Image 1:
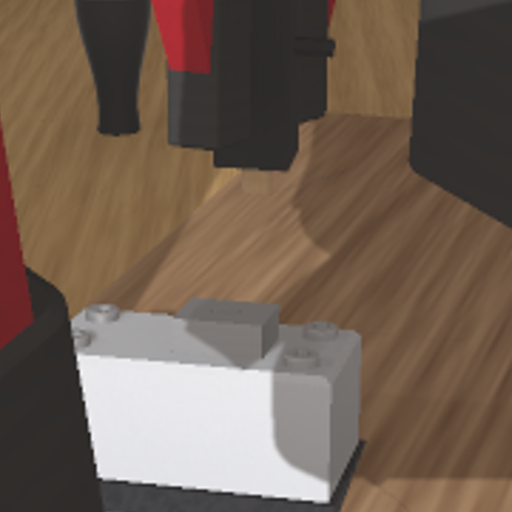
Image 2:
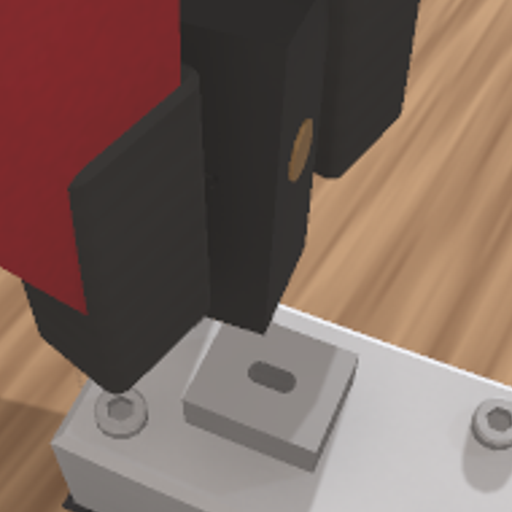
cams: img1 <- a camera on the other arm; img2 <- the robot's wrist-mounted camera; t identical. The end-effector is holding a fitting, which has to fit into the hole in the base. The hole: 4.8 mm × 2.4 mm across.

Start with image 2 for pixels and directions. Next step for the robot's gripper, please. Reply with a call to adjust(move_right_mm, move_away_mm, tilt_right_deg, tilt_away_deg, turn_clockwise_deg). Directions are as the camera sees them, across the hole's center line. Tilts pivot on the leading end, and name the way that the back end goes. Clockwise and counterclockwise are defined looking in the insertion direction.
adjust(4.9, 2.9, -2, -8, 3)
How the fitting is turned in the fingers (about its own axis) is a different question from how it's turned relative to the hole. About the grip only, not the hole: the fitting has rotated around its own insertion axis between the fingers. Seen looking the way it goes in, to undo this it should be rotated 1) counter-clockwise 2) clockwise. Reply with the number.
2
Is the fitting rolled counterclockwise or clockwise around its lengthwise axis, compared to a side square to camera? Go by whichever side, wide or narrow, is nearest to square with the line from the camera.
Clockwise
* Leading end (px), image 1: (256, 191)
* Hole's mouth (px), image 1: (226, 311)
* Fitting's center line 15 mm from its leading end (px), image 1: (256, 95)
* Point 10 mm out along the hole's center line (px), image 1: (226, 247)
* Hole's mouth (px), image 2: (272, 377)
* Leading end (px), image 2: (216, 310)
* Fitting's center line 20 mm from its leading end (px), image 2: (221, 125)
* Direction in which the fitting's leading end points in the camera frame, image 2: [-0.02, 0.75, 0.67]
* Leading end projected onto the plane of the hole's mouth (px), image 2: (220, 404)
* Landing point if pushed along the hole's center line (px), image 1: (255, 304)
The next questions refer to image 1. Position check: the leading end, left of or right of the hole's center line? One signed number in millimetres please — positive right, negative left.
4.4
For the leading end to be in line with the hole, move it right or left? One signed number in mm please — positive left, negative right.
4.4
